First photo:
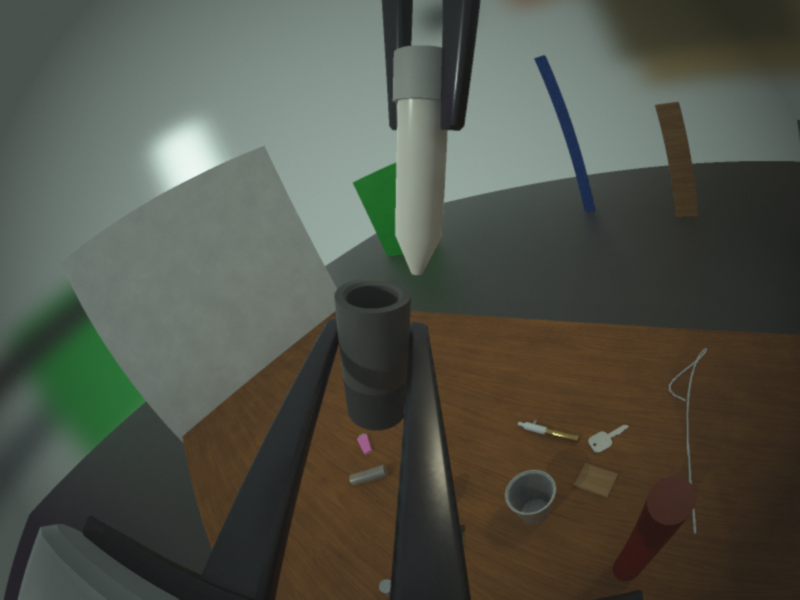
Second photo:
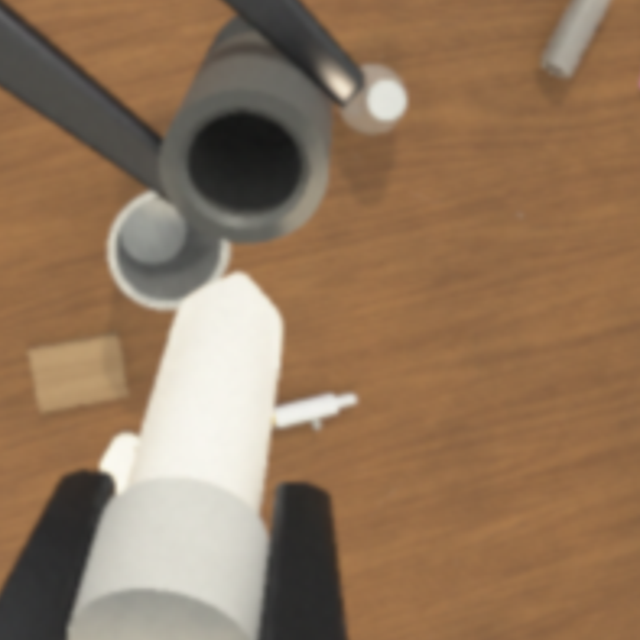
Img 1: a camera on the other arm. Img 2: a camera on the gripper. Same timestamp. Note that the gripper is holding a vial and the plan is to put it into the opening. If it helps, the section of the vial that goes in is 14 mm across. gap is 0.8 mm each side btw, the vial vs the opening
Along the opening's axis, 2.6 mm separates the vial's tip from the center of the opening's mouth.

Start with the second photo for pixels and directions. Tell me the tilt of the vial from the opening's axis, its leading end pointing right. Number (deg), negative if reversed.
0

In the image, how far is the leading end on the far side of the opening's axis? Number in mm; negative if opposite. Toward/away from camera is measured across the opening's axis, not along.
16.0

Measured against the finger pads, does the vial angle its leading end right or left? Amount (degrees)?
0°
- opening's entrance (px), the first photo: (372, 293)
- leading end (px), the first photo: (416, 273)
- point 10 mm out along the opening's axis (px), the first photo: (371, 261)
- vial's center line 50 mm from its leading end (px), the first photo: (423, 108)
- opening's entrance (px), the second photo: (243, 169)
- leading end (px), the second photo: (238, 284)
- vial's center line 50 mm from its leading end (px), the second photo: (186, 527)
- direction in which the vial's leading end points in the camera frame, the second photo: [0.06, -0.61, 0.79]
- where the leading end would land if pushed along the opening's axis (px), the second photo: (240, 275)
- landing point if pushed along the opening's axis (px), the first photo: (416, 280)

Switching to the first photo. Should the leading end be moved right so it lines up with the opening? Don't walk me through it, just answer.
no
